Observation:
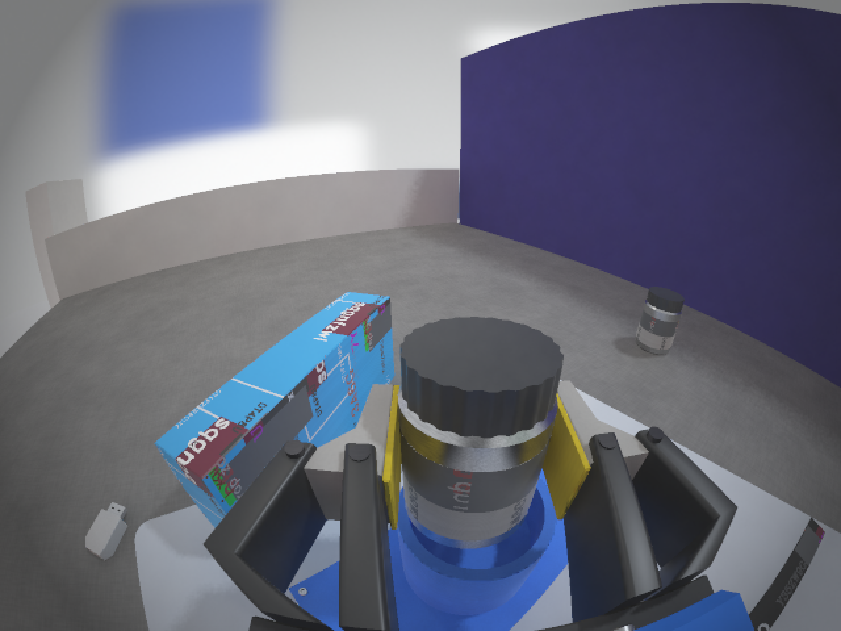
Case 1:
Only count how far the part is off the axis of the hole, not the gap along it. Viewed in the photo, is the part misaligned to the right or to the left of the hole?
Left
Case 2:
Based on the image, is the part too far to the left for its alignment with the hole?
Yes
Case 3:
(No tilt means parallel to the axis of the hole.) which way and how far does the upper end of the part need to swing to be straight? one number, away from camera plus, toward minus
-4°
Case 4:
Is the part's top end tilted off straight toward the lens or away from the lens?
Away from the lens, 4 degrees.
